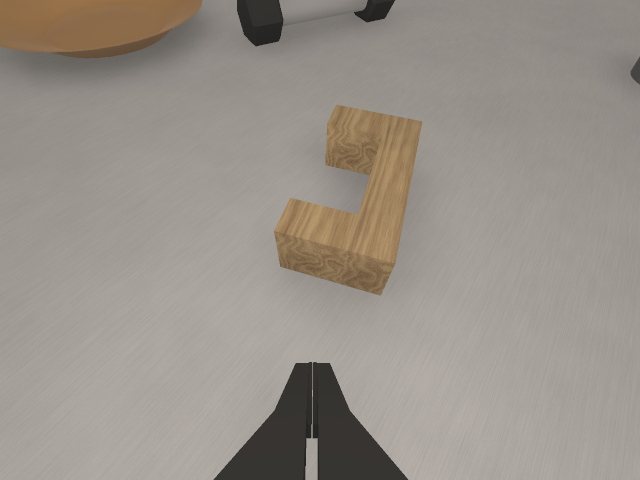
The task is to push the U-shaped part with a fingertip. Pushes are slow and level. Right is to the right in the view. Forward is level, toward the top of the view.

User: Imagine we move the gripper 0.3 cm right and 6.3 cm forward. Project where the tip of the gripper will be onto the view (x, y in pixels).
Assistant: (319, 232)

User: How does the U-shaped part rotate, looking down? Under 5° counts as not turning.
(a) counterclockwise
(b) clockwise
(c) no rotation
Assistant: b

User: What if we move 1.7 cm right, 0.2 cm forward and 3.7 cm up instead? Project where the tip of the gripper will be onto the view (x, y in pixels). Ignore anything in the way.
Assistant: (375, 331)

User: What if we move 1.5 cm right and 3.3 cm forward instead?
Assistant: (347, 288)

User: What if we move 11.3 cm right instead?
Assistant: (609, 369)
